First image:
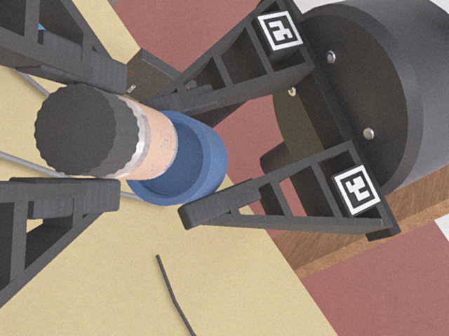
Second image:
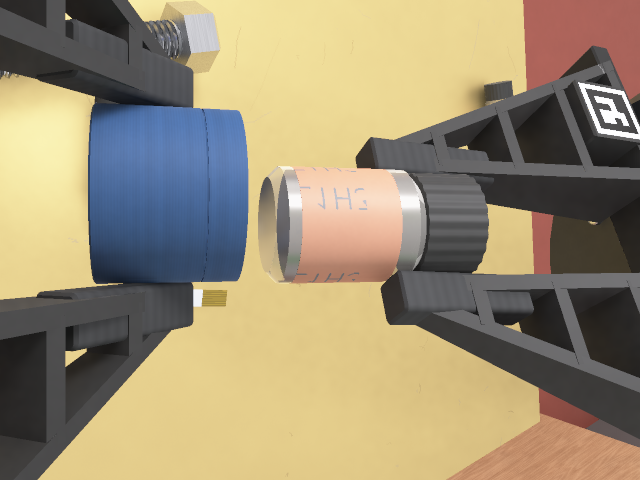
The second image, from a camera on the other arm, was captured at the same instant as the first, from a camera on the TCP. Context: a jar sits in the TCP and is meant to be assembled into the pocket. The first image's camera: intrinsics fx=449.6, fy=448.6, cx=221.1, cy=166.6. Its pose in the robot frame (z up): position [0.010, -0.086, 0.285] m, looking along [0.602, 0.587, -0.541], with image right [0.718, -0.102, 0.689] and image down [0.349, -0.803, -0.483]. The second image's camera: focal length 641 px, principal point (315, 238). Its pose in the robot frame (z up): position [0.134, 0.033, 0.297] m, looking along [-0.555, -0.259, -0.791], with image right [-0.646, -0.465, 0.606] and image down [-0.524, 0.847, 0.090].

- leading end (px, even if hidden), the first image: (146, 144)
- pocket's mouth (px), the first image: (164, 158)
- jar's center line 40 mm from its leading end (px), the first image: (74, 129)
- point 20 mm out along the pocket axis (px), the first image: (138, 154)
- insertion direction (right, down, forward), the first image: [0.24, 0.04, 0.97]
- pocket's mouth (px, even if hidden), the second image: (235, 196)
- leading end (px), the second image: (266, 224)
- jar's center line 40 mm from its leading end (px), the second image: (461, 226)
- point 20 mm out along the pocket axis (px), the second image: (340, 198)
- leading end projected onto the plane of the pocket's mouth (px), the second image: (233, 224)
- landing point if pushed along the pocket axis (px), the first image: (154, 146)
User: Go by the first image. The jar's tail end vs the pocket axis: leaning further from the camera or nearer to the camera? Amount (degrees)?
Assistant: 0.0 degrees
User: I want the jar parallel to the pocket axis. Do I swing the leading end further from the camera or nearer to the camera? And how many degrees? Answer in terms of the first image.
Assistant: 0.0 degrees
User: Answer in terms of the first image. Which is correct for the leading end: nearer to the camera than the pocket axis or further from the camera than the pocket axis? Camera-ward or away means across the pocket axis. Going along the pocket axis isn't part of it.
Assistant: further
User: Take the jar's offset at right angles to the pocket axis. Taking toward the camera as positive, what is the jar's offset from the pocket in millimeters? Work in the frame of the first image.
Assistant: -4.2 mm
